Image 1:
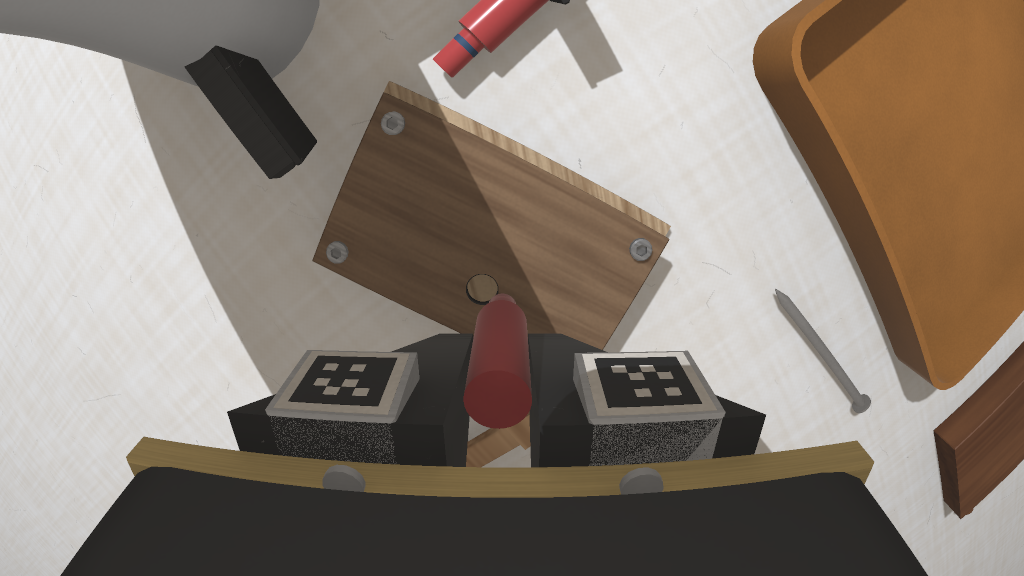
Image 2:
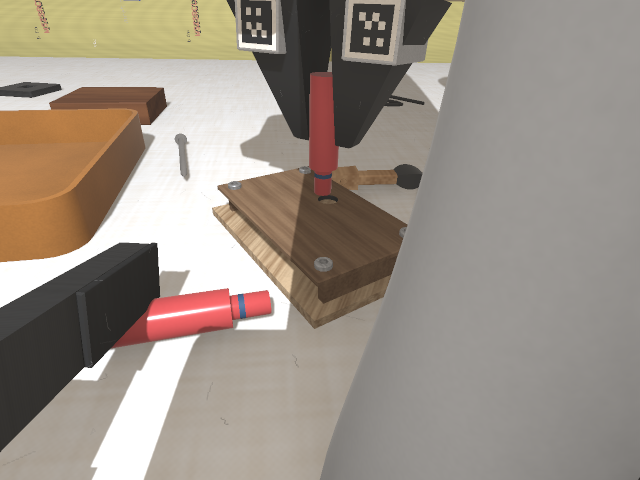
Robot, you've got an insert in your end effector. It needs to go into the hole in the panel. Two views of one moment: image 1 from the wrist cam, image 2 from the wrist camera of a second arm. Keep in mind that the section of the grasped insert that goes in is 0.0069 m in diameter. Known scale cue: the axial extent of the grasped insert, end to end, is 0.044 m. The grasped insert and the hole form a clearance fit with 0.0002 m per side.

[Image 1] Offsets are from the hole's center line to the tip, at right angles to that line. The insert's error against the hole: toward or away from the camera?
Away
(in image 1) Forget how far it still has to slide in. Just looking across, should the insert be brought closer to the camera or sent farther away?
closer
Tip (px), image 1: [502, 306]
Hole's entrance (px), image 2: [328, 199]
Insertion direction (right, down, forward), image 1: [0.00, -0.31, 0.95]
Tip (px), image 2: [322, 192]
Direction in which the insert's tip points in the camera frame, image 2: [-0.03, 0.85, 0.53]
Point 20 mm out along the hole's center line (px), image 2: [330, 149]
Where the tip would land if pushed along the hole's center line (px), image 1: [502, 306]
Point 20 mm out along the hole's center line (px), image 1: [476, 320]
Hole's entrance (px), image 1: [482, 289]
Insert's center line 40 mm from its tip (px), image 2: [325, 86]
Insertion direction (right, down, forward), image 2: [-0.03, 0.85, 0.53]
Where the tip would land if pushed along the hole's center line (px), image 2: [322, 192]
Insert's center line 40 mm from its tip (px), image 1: [498, 388]
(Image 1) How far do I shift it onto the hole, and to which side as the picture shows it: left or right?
5.3 mm to the left
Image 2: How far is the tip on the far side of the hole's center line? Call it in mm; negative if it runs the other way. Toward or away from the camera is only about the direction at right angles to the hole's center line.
6.0
